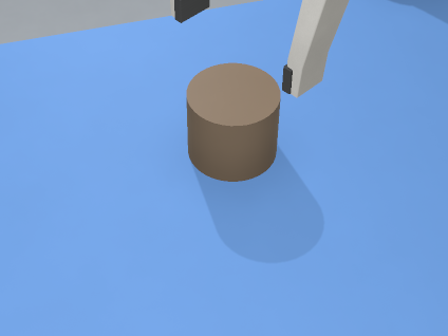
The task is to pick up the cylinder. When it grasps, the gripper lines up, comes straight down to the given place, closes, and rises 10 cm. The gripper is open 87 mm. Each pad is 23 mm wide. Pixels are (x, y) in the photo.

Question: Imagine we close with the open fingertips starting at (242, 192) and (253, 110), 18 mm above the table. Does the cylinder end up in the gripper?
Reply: No.
